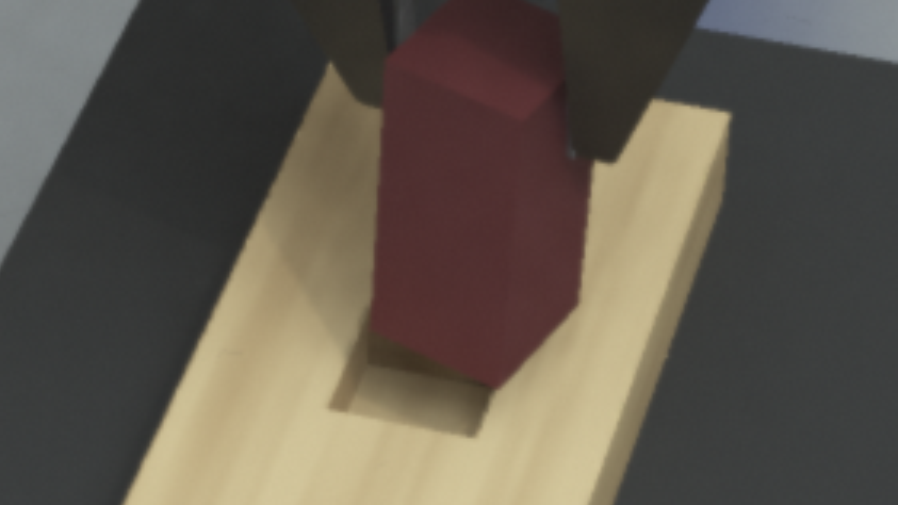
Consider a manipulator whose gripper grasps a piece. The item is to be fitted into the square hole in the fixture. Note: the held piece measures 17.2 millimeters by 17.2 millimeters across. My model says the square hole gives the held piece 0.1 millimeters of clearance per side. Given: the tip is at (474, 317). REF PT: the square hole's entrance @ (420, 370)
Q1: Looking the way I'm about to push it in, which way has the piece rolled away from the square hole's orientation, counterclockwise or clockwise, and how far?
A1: Clockwise, 17°.

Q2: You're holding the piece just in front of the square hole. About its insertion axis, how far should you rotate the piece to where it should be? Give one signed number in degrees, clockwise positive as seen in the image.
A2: -17°

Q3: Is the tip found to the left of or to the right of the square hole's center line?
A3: Right

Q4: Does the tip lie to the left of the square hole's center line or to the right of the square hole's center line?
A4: Right

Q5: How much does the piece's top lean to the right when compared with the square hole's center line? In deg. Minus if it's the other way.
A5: 2

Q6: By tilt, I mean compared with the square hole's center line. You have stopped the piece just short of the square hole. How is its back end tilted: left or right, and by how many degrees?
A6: Right, 2°

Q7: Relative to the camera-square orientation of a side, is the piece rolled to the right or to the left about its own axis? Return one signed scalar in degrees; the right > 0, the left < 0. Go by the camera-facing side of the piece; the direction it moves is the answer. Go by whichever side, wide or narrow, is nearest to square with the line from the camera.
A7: -29

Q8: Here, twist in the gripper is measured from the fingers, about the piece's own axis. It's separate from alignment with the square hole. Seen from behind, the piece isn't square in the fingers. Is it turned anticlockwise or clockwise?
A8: clockwise

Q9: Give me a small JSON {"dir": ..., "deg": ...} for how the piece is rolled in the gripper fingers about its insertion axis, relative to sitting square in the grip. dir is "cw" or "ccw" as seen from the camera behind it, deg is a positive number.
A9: {"dir": "cw", "deg": 13}
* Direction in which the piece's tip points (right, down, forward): [-0.02, 0.66, 0.75]
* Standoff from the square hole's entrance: 0.96 cm
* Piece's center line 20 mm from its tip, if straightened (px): (479, 179)
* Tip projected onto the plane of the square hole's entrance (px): (472, 380)
